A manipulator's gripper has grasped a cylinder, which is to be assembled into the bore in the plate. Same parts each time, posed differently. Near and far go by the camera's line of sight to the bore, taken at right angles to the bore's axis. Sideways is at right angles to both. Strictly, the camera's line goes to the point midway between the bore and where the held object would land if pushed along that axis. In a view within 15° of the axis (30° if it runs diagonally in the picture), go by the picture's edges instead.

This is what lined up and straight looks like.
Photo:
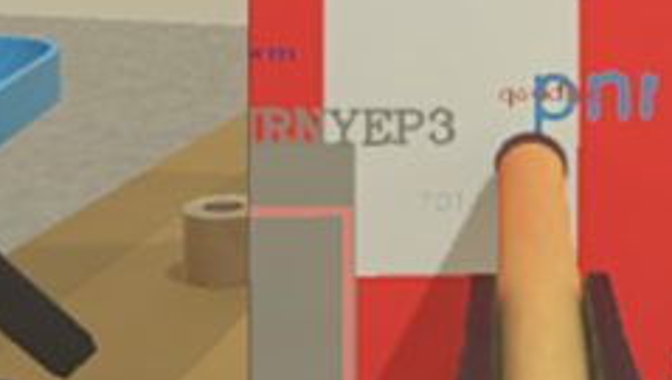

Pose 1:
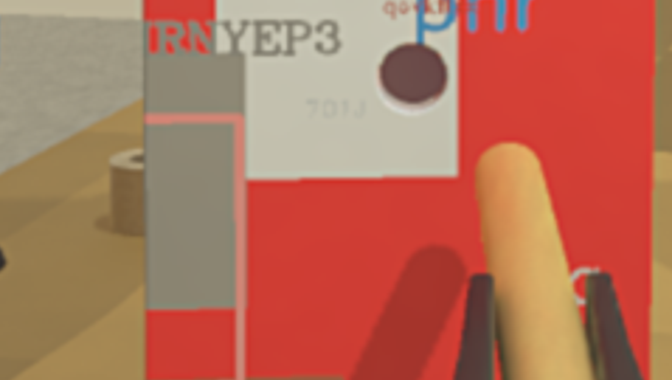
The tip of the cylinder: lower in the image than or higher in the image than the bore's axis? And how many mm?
Lower, 7.0 mm
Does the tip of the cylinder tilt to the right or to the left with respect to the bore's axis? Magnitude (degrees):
Left, 1.6 degrees
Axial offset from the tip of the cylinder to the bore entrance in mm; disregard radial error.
Hard to tell from nearly end-on: about 0 to 18 mm. A look from the side would settle it.

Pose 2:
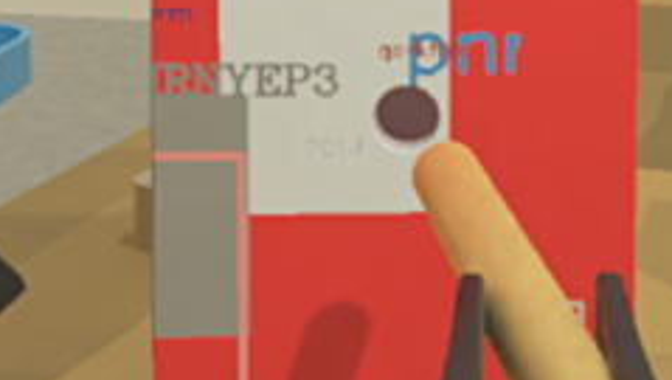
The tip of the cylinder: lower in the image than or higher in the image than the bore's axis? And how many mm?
Higher, 0.4 mm
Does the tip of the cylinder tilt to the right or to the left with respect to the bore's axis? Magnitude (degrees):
Left, 10.8 degrees
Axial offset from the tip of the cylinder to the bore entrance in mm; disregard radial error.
Hard to tell from nearly end-on: about 6 to 28 mm. A look from the side would settle it.

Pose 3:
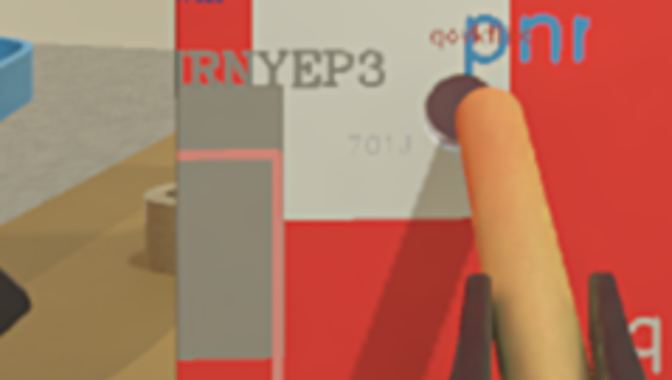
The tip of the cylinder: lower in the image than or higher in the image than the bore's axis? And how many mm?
0.0 mm
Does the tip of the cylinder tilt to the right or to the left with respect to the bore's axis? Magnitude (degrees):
Left, 5.2 degrees
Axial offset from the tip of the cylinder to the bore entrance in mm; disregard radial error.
Hard to tell from nearly end-on: about 0 to 5 mm. A look from the side would settle it.

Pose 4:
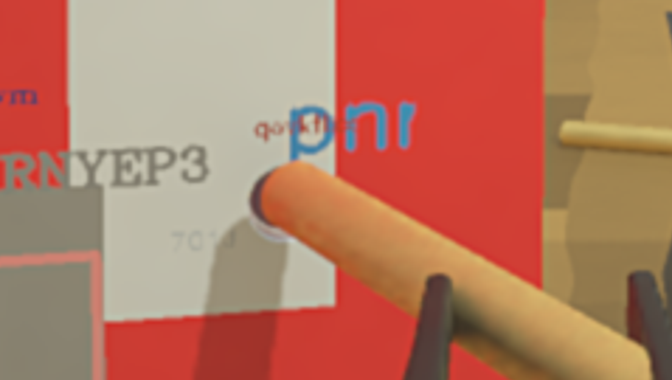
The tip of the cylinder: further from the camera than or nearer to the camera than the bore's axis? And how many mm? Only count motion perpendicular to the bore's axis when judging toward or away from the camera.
Nearer, 3.0 mm
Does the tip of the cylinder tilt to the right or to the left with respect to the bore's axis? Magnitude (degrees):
Left, 19.8 degrees
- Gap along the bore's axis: 7.1 mm

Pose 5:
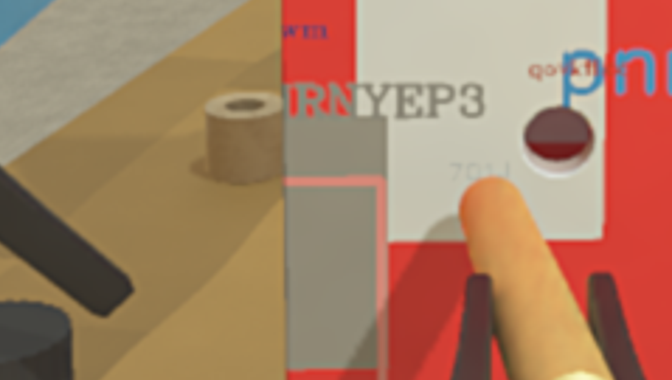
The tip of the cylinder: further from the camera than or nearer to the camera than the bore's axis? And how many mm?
Further, 4.2 mm
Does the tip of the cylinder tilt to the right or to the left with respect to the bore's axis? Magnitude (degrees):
Left, 5.4 degrees
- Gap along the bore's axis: 7.3 mm

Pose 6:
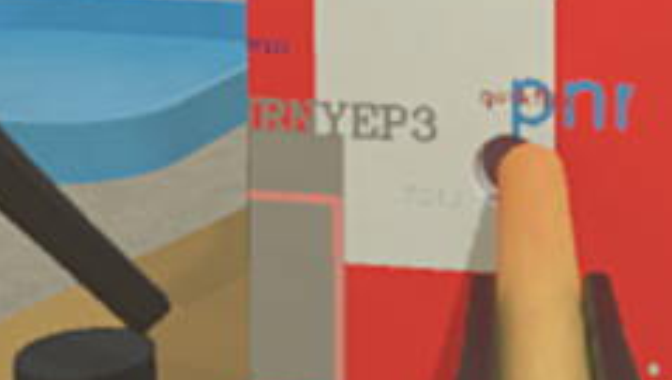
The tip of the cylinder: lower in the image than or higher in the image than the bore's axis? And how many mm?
Higher, 1.1 mm
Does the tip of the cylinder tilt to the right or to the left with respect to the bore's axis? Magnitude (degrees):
Left, 13.5 degrees
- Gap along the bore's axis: 4.4 mm

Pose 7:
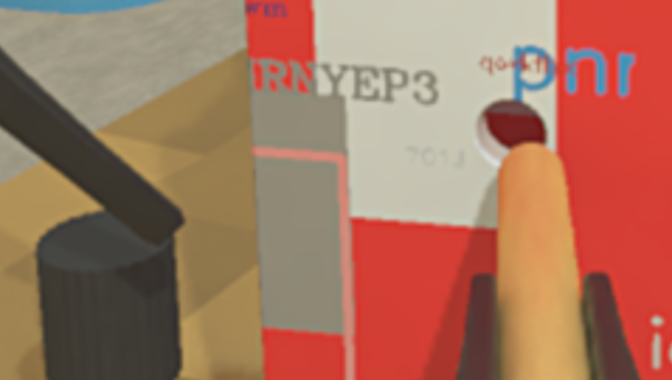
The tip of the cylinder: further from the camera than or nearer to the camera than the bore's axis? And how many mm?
Further, 0.3 mm
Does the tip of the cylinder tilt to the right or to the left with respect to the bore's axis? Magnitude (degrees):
Left, 7.8 degrees
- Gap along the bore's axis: 5.1 mm
